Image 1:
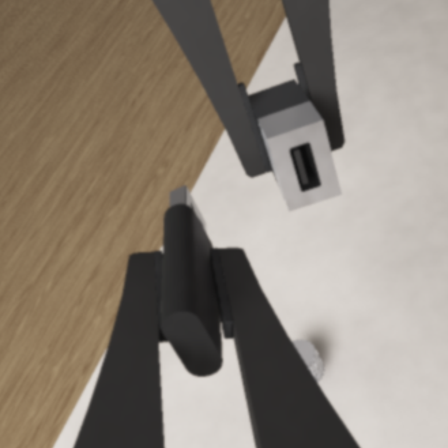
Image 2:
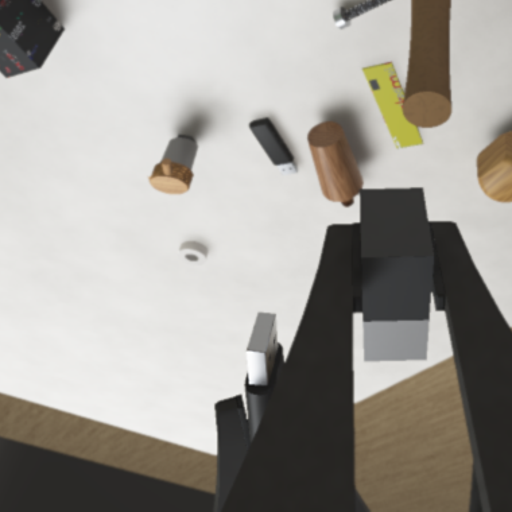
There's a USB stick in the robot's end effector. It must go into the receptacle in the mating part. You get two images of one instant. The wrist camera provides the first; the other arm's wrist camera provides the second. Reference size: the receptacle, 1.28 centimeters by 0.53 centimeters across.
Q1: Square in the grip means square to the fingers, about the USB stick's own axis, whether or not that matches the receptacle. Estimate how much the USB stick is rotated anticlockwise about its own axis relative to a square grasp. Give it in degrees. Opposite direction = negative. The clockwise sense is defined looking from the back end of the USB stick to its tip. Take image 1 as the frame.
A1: 24
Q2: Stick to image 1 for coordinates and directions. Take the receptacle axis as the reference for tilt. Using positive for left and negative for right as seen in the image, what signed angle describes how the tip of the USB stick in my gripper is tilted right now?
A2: -3°
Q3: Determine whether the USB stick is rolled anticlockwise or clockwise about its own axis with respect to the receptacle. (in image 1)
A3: Anticlockwise
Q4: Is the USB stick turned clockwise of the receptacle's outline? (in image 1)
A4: No.
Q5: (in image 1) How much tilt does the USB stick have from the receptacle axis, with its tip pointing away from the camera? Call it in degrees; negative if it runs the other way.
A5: 1
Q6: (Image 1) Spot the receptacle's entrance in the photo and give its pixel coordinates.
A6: (305, 167)
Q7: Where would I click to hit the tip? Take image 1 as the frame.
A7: (188, 207)
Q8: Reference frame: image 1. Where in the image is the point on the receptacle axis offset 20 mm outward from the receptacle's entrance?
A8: (326, 207)
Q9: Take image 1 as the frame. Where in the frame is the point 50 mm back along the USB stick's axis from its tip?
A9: (192, 339)
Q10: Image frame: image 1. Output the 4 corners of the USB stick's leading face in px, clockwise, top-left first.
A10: (169, 191), (185, 184), (206, 222), (190, 229)
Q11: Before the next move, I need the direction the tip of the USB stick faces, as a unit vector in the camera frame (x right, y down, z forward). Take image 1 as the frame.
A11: [0.03, -0.47, 0.88]
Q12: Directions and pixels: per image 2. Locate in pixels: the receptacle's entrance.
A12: (392, 323)
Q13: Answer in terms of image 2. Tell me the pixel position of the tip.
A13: (261, 331)
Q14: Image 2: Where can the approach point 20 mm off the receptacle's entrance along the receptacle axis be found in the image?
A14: (391, 376)
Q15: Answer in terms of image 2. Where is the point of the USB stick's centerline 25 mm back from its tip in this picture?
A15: (266, 398)
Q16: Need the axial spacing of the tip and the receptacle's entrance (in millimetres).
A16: 1.1 mm
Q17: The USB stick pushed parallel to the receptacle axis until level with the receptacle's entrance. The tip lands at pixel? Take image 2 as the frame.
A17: (261, 328)
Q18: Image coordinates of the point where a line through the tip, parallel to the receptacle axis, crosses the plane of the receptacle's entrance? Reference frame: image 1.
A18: (187, 205)
